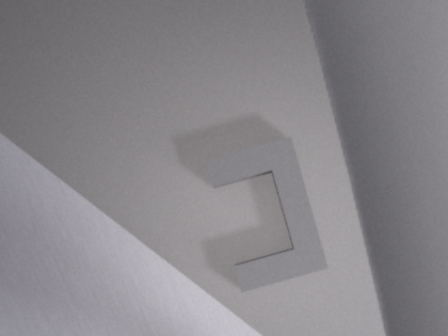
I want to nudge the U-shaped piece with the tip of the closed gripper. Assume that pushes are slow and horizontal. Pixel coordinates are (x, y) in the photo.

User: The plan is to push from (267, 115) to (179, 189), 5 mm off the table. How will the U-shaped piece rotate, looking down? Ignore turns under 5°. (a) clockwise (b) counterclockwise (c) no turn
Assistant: b
